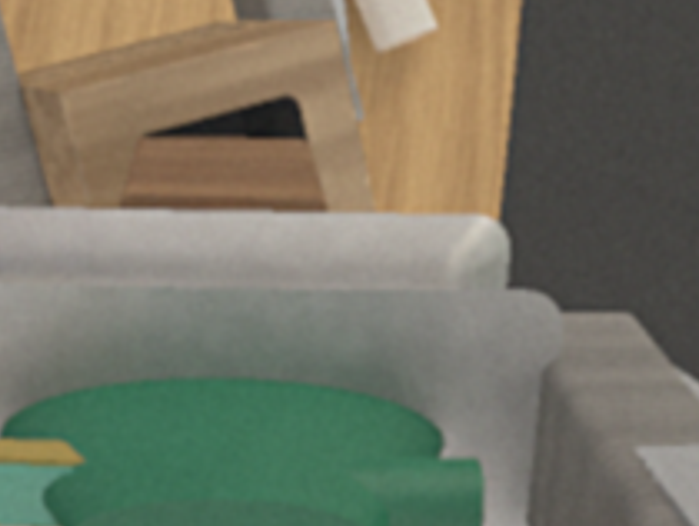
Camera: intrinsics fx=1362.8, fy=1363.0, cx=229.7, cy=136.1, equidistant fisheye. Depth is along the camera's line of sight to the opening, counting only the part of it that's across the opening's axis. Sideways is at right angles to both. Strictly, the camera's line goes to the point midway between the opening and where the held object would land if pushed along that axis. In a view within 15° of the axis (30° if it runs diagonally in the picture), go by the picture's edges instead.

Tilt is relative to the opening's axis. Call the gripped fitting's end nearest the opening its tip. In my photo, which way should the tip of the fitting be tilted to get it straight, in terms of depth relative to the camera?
Toward the camera
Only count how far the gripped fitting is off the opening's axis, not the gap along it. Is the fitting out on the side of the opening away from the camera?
No
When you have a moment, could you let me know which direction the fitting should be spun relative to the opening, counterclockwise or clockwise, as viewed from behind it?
Counterclockwise
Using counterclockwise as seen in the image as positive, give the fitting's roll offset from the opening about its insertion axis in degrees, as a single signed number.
-13
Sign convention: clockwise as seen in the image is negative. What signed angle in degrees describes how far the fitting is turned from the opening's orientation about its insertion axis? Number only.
-13
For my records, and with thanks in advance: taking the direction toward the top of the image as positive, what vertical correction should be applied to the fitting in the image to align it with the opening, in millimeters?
+2.6 mm
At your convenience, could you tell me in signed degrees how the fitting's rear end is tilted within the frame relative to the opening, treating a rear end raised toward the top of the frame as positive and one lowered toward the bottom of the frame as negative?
-15°
